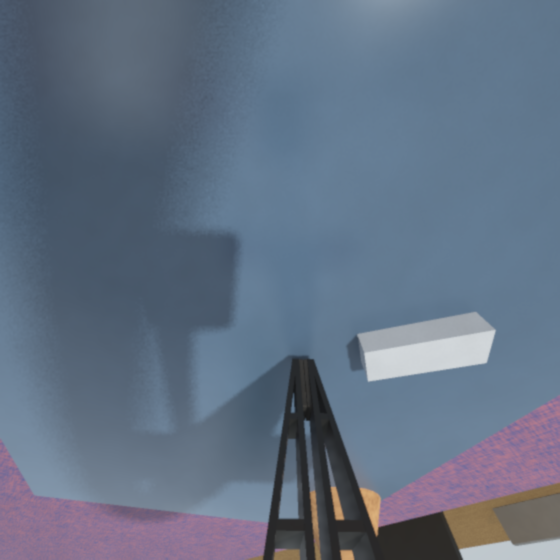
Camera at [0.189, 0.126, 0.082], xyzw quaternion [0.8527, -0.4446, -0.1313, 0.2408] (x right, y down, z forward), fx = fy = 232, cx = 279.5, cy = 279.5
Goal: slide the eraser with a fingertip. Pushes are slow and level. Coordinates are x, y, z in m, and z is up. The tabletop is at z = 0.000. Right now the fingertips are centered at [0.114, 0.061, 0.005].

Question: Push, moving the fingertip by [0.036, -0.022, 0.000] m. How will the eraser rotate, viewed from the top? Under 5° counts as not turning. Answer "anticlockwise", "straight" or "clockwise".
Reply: clockwise

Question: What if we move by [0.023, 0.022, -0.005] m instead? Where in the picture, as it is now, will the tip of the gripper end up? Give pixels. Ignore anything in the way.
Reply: [293, 312]
